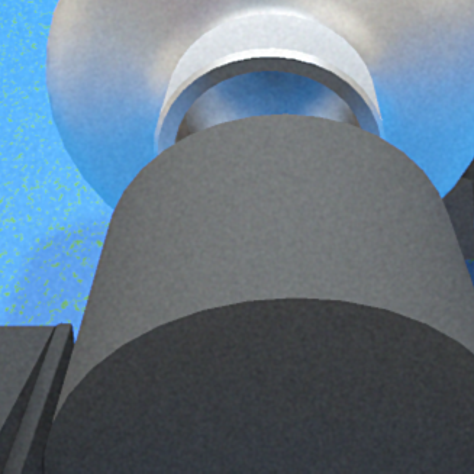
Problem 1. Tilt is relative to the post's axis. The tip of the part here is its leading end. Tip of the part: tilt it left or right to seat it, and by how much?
Right by 2°
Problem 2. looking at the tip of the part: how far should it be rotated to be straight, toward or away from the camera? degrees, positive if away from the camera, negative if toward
+2°
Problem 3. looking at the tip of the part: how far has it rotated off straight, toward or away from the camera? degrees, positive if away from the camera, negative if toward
-2°
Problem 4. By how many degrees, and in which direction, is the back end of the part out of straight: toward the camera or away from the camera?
2°, away from the camera
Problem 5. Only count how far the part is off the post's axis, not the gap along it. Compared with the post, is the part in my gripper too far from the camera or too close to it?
It's too close to the camera.
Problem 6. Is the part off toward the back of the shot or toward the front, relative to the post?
Toward the front
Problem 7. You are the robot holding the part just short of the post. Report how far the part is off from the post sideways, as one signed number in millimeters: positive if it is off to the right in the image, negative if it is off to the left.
+2 mm
